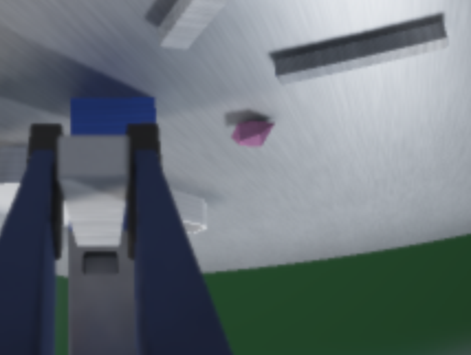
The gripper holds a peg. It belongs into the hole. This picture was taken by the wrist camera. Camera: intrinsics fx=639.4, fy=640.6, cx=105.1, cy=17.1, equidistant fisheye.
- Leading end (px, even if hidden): [98, 232]
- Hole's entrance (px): [100, 263]
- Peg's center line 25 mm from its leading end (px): [97, 214]
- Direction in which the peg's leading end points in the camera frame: [0.00, 0.48, 0.88]
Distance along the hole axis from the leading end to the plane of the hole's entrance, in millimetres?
Hard to tell from nearly end-on: about 58 to 83 mm. A side view would settle it.
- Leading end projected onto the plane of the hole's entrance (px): [100, 261]
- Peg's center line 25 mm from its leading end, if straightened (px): [96, 214]
